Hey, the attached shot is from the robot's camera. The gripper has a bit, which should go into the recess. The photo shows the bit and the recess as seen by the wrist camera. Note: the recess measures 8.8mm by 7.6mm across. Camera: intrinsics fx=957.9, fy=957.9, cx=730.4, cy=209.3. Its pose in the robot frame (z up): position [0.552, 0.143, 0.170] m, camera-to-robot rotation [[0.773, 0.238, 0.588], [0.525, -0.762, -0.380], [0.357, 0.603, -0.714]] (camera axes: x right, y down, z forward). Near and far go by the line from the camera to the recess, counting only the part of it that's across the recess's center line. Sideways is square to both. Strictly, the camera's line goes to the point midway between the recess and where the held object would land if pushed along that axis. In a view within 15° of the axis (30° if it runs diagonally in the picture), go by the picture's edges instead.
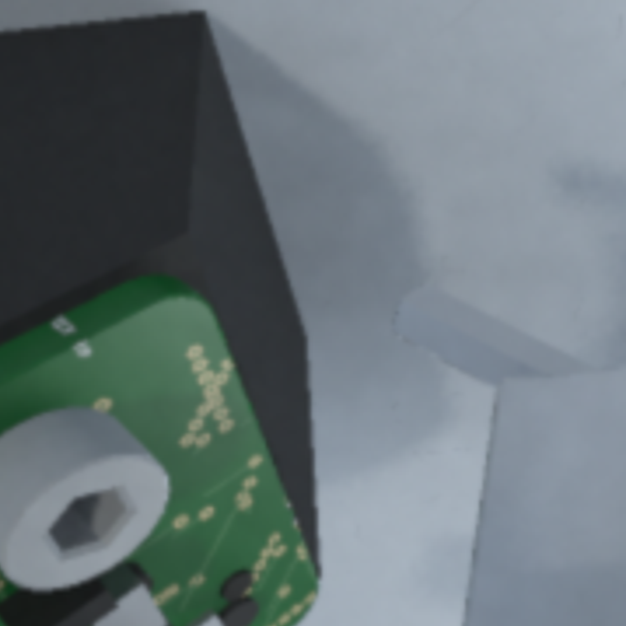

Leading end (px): (413, 310)
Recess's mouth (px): (91, 523)
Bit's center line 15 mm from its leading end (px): (502, 357)
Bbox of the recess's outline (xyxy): [52, 492, 129, 554]
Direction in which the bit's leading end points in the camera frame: [-0.86, -0.35, 0.37]
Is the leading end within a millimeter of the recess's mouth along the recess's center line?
No
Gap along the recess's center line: 12 mm
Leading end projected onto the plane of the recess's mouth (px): (356, 269)
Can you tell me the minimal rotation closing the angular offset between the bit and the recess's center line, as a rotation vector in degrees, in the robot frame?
[4, -6, -1]
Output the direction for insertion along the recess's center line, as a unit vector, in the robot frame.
[-0.45, -0.26, -0.86]
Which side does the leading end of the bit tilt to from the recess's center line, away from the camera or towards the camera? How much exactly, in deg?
1 degree towards
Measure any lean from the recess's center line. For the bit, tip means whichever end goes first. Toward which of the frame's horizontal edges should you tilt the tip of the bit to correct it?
Toward the top edge
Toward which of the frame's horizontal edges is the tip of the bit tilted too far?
Toward the bottom edge
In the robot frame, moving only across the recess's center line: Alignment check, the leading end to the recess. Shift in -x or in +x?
-x
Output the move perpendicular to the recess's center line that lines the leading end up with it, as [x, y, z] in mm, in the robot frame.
[-22.1, -28.8, 20.4]
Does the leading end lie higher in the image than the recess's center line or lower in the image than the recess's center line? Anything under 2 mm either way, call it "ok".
Higher
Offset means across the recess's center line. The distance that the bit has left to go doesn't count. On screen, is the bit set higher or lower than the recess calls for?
higher
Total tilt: 7 degrees
